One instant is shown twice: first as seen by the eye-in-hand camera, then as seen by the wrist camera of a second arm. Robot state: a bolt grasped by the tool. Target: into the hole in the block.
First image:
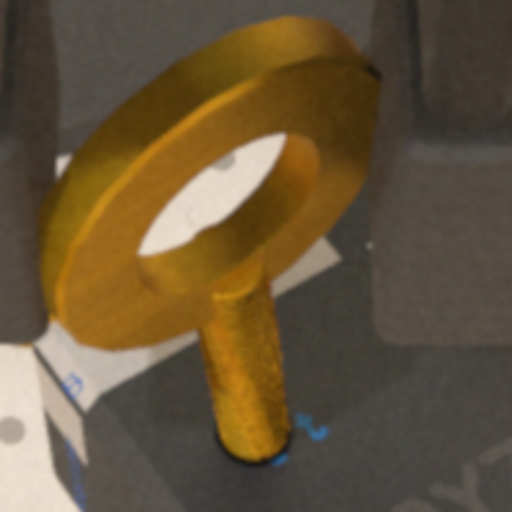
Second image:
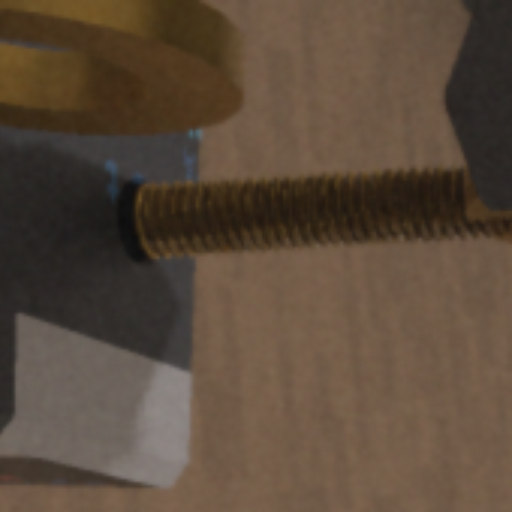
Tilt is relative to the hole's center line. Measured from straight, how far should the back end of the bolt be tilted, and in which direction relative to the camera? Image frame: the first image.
9°, away from the camera
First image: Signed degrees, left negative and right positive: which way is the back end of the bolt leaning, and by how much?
-5°
